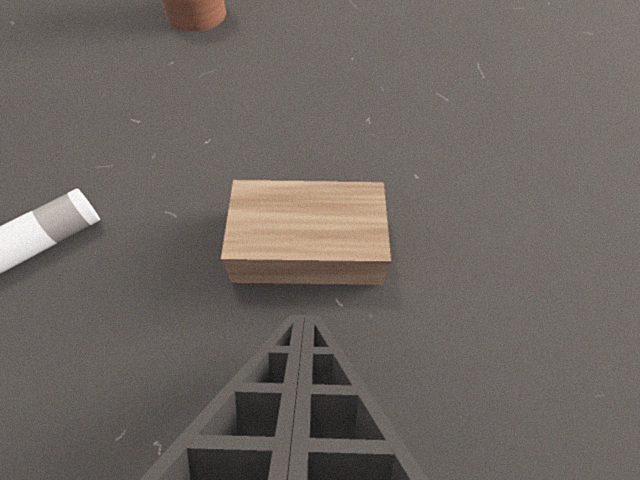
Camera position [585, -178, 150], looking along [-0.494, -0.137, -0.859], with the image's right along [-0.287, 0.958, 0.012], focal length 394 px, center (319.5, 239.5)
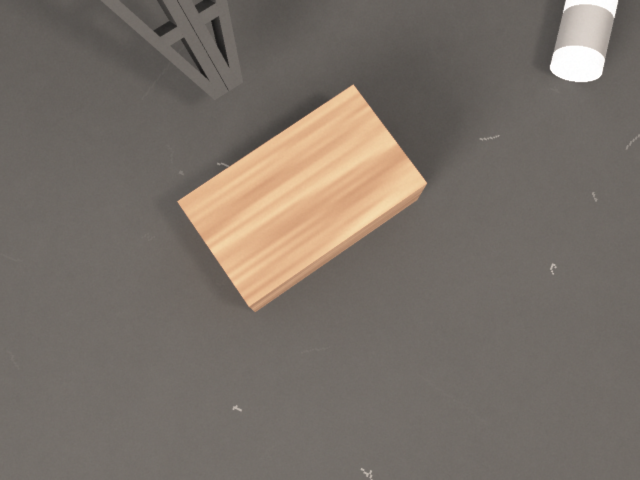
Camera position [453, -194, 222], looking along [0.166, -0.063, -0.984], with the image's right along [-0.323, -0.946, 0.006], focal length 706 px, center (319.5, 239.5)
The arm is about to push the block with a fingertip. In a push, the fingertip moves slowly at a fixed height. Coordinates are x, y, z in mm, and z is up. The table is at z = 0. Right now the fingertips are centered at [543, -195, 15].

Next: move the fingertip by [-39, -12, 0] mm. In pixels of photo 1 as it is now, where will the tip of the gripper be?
[306, 230]

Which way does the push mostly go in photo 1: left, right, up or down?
up

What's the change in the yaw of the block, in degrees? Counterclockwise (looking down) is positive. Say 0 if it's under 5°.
0
